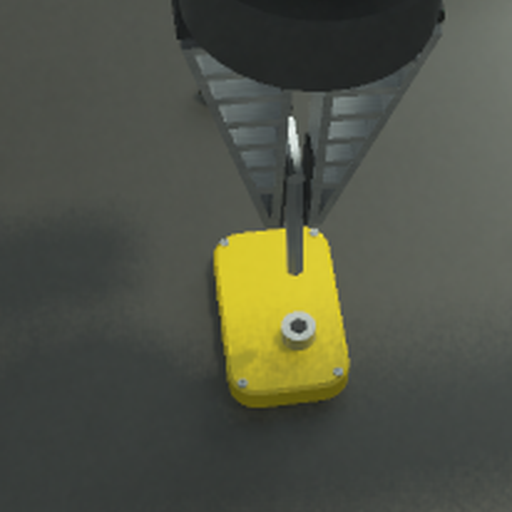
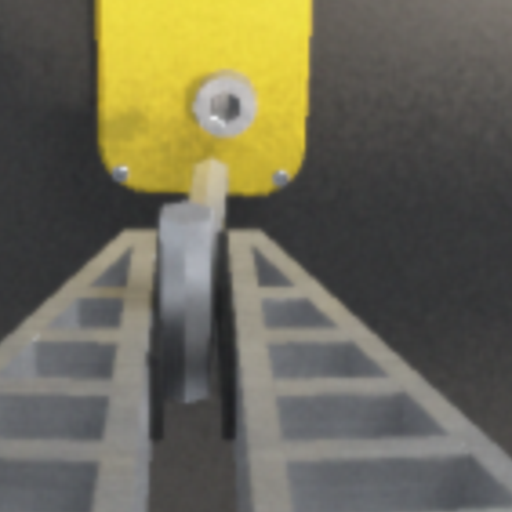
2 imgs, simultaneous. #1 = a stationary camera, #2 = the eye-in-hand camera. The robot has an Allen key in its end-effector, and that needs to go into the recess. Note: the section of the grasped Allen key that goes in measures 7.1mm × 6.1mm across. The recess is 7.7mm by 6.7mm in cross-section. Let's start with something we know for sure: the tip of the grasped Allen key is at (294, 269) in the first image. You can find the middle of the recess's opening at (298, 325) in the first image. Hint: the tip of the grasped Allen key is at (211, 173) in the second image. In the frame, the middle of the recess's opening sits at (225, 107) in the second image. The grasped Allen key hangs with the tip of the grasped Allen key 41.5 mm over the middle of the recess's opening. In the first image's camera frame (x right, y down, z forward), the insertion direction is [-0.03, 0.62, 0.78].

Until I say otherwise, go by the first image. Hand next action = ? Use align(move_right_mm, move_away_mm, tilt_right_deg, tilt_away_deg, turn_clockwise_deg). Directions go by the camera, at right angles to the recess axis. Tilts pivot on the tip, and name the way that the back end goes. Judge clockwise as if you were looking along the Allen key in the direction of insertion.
align(1.4, 1.0, 0, 3, 1)
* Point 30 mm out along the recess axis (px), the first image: (298, 284)
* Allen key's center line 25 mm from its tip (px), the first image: (294, 234)
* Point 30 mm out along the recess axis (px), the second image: (221, 150)
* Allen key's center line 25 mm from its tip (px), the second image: (203, 232)
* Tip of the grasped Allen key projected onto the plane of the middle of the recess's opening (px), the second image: (218, 110)
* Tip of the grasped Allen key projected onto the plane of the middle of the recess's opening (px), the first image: (295, 327)
